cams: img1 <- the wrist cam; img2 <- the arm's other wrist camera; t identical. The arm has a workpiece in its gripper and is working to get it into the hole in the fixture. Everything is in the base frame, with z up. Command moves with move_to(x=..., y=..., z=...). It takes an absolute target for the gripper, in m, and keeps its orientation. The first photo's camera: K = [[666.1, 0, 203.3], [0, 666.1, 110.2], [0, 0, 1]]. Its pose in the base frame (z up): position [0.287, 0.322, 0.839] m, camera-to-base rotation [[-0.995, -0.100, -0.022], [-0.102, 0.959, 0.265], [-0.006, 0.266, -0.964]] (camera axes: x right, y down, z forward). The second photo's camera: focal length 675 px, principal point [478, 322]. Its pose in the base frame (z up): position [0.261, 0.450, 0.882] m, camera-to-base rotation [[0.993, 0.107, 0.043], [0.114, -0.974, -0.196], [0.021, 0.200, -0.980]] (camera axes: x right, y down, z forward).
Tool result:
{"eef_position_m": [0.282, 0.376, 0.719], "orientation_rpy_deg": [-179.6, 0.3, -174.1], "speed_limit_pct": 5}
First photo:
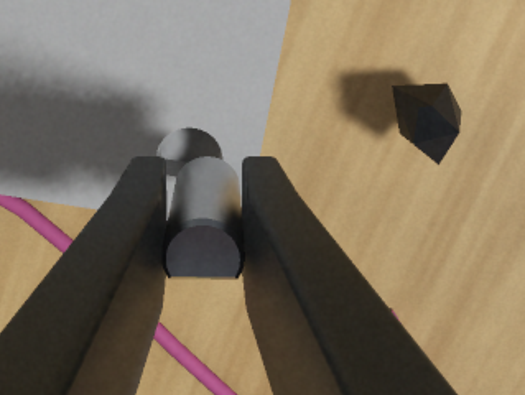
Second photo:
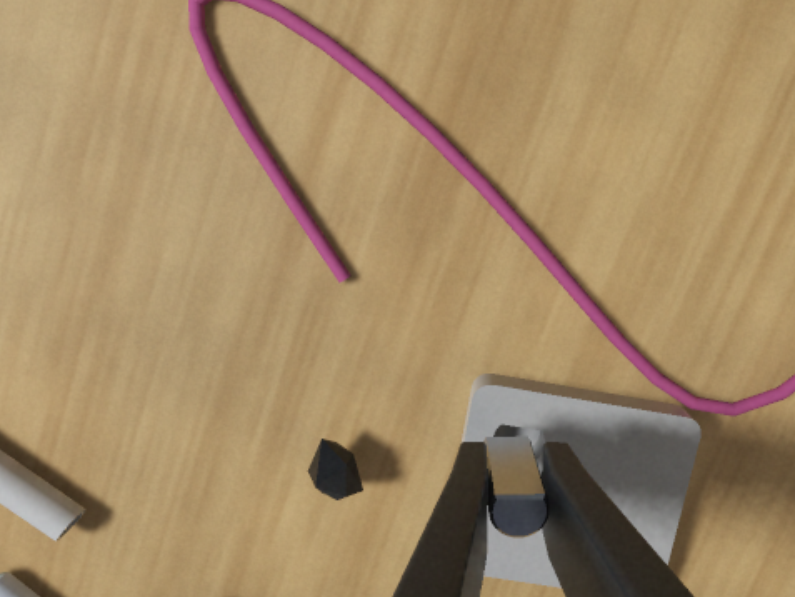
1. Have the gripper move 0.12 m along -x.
move_to(x=0.162, y=0.376, z=0.719)
